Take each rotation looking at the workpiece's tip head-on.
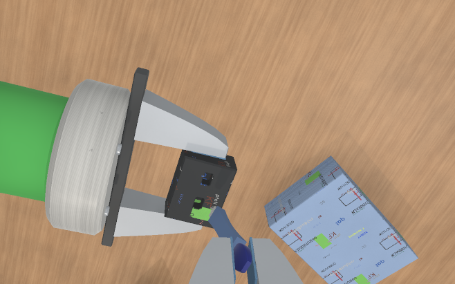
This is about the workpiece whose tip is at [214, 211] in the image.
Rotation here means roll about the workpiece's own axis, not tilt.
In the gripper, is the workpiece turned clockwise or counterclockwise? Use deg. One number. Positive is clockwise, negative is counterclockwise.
-30
